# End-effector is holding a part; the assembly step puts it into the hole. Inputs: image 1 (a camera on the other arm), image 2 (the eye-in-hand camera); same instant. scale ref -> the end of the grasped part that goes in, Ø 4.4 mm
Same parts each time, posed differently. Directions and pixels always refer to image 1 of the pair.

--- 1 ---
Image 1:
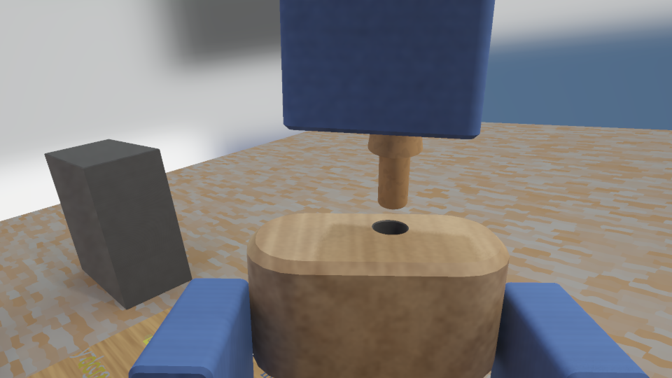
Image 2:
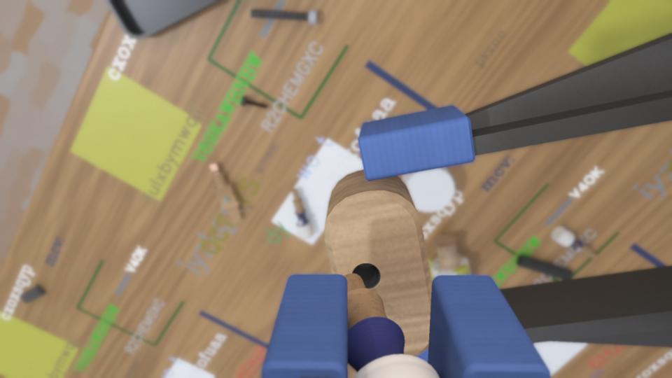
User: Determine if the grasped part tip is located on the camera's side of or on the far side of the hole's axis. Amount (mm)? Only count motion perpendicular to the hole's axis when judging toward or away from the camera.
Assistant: 2.8 mm to the far side
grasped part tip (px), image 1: (392, 202)
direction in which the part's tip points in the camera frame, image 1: [0.02, 0.87, 0.49]

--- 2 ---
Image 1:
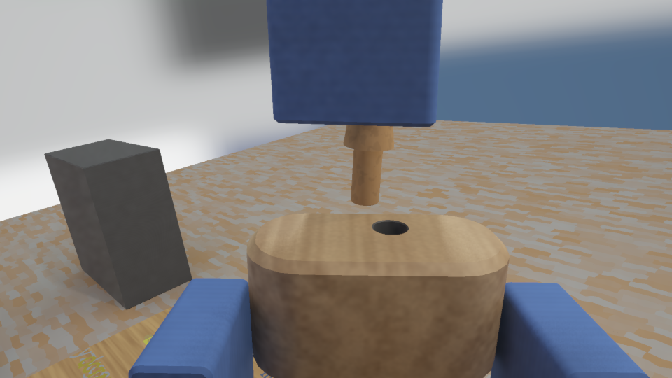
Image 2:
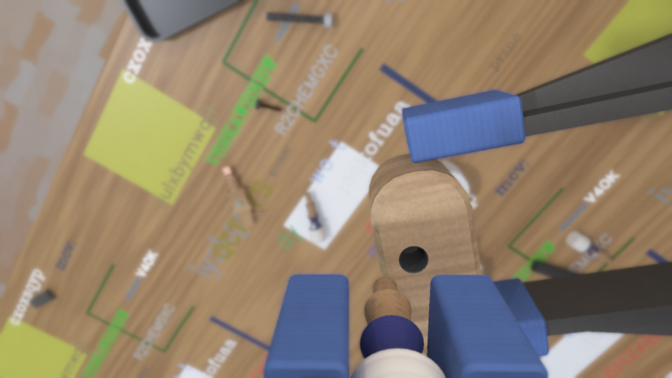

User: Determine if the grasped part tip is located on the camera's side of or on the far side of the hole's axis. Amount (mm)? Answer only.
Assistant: 5.8 mm to the far side
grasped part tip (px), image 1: (364, 200)
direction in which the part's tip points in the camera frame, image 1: [-0.05, 0.94, 0.33]

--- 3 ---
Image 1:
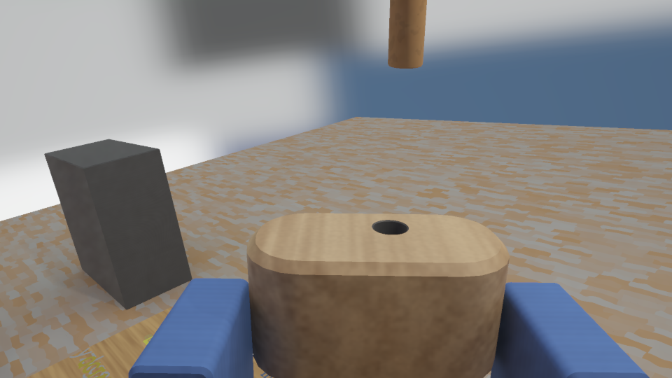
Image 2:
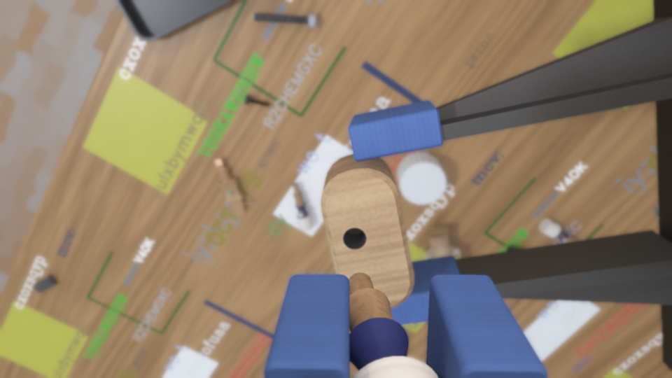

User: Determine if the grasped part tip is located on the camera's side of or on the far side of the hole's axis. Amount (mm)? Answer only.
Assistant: 0.8 mm to the camera's side
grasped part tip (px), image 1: (405, 65)
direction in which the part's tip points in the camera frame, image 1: [0.01, 0.90, 0.44]

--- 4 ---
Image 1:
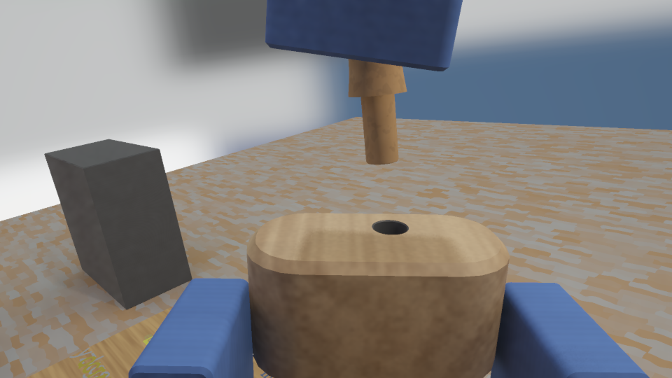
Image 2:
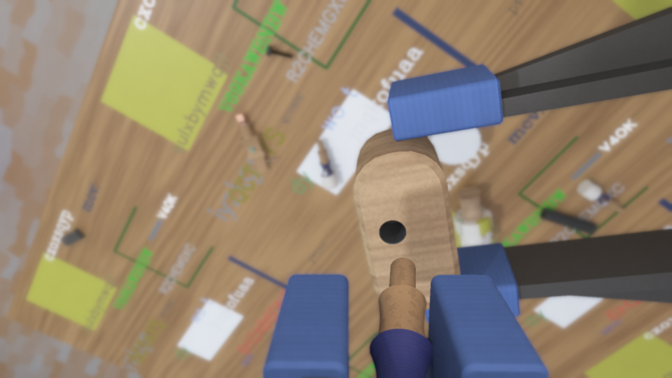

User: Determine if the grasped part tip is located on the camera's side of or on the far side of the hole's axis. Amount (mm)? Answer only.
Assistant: 1.4 mm to the camera's side
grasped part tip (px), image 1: (382, 161)
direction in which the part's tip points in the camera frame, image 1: [0.10, 0.96, 0.25]

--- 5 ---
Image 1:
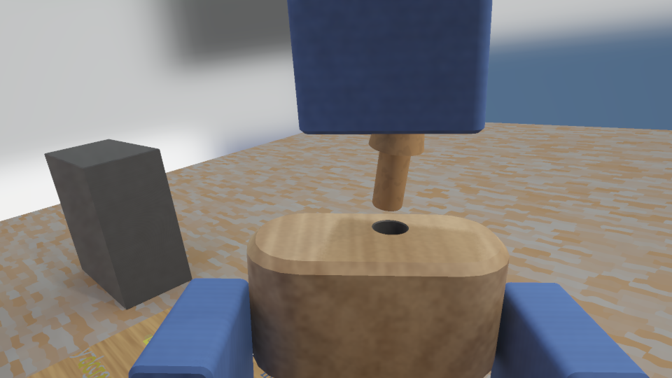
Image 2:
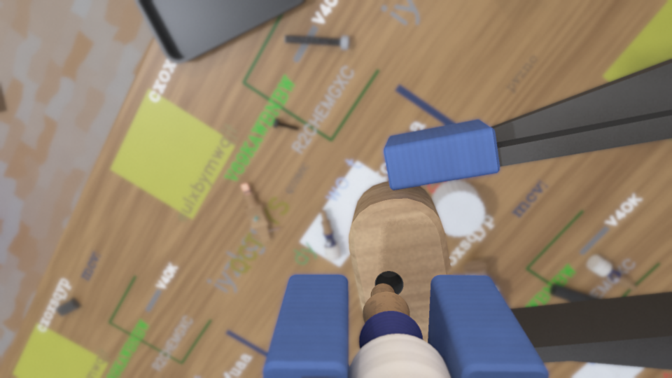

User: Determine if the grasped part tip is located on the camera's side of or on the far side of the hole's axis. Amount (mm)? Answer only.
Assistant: 1.2 mm to the far side
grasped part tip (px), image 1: (386, 204)
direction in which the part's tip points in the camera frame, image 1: [-0.10, 0.91, 0.41]

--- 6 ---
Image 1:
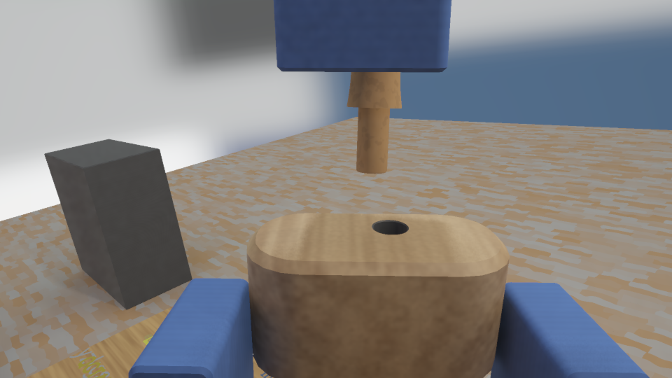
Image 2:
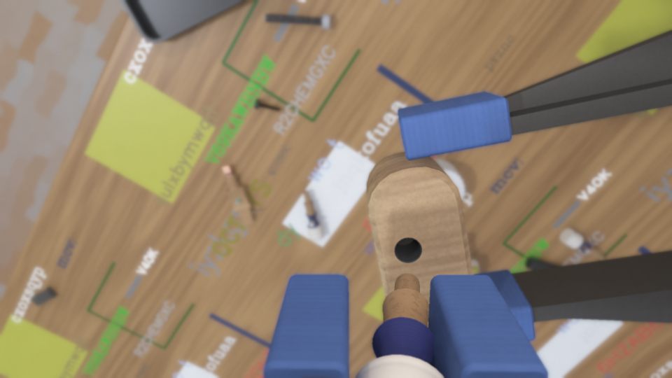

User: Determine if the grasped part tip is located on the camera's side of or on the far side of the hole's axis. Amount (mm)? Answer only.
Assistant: 1.3 mm to the far side
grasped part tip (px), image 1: (371, 171)
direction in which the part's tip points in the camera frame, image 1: [-0.03, 0.98, 0.20]
